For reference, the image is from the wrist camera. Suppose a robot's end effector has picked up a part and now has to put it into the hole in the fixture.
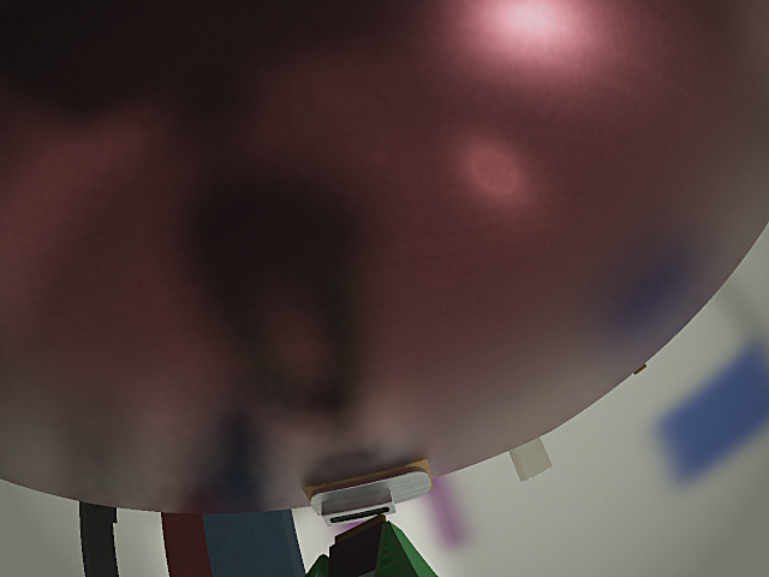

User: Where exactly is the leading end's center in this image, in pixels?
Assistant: [359, 527]
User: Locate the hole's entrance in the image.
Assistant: [359, 515]
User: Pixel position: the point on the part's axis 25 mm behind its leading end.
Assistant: [361, 568]
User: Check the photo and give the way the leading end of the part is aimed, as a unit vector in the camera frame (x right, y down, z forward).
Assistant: [-0.10, -0.18, 0.98]
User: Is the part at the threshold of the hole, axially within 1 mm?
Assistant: no
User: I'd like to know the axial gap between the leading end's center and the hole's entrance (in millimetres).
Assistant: 11 mm
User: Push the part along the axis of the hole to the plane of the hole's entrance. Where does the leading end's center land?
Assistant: [357, 511]
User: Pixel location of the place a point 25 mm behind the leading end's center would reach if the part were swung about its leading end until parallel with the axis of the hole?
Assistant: [364, 568]
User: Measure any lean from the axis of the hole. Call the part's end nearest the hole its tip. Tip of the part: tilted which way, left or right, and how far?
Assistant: 2.5° to the right
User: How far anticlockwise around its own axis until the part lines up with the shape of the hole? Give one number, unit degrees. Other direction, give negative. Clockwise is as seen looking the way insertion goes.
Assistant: -26.8
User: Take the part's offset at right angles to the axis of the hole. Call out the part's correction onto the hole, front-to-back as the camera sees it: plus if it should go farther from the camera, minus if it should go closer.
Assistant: +4 mm
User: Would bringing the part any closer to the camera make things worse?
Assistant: Yes
